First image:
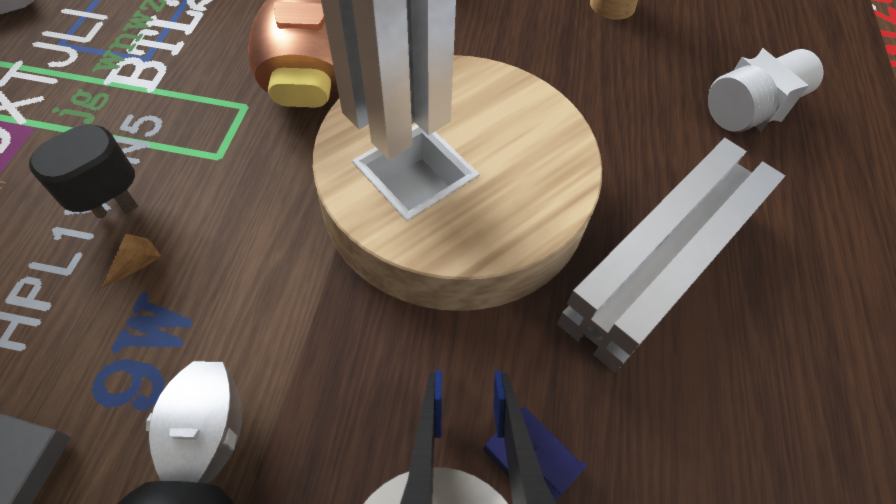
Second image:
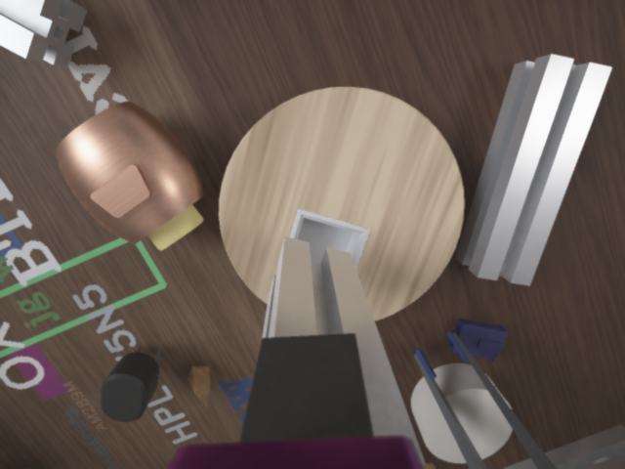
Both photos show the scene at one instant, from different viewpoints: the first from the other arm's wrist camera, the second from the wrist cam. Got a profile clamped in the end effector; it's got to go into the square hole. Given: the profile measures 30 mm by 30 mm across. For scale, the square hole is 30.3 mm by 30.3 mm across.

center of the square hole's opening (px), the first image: [415, 167]
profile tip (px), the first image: [396, 117]
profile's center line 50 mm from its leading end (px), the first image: [388, 6]
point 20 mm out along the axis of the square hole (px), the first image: [415, 134]
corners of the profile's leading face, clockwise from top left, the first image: [342, 112], [403, 78], [450, 121], [389, 160]
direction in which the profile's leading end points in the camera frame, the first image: [-0.03, 0.49, 0.87]
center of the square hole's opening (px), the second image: [323, 253]
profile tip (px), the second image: [308, 274]
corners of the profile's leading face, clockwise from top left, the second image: [284, 236], [350, 252], [330, 310], [268, 295]
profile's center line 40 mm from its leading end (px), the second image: [311, 322]
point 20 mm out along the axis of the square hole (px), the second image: [326, 268]
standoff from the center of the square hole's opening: 2.5 cm
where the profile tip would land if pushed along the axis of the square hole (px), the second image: [307, 255]
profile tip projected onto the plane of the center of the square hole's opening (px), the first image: [398, 159]

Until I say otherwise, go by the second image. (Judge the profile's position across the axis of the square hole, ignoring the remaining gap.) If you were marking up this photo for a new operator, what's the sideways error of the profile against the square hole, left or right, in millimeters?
Left, 8 mm

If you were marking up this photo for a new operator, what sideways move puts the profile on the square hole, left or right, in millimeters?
Right, 8 mm

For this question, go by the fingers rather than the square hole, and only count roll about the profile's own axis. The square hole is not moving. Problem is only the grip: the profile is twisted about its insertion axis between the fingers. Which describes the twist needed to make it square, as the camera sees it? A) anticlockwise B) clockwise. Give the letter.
A

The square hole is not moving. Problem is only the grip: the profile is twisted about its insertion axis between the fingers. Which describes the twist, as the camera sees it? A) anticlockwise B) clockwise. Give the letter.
B

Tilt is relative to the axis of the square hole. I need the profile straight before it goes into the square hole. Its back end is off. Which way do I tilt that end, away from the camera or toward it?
Toward the camera.

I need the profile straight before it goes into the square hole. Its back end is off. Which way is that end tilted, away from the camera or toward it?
Away from the camera.

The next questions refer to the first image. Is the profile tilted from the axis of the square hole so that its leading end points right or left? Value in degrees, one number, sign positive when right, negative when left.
1
